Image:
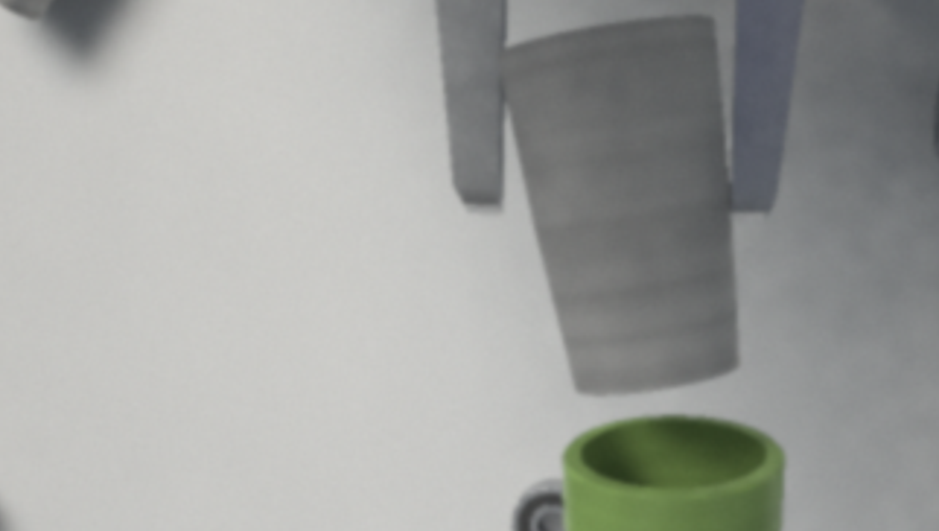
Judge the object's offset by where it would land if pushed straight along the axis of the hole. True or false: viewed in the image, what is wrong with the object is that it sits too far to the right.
False
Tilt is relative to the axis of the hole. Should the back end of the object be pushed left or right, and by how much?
Right, 9°
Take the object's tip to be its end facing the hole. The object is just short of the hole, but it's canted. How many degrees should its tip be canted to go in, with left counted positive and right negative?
+9°
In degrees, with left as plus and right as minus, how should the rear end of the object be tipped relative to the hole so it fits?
-9°
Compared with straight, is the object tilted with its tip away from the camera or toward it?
It's tilted with its tip toward the camera.
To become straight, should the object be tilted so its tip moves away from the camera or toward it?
It should be tilted so its tip moves away from the camera.
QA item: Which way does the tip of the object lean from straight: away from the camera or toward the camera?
The tip leans 9° toward the camera.
